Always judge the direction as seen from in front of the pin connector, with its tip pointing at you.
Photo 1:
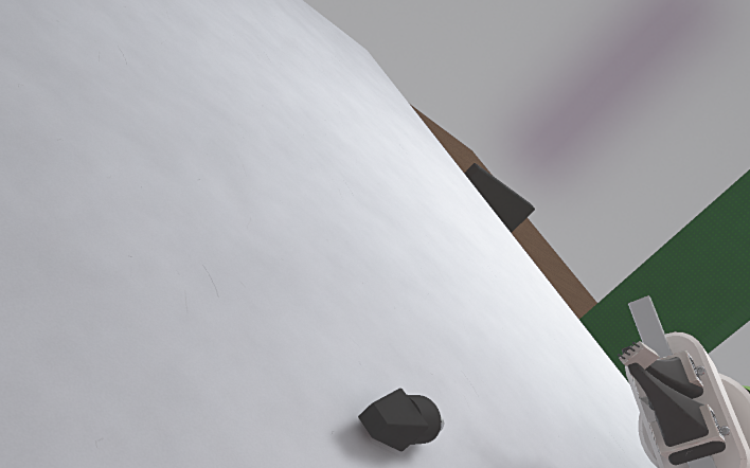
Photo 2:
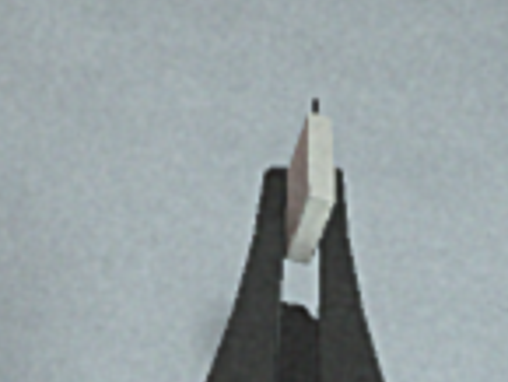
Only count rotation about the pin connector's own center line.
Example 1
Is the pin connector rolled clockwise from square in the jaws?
No
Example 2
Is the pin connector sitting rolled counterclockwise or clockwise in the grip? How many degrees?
19 degrees counterclockwise
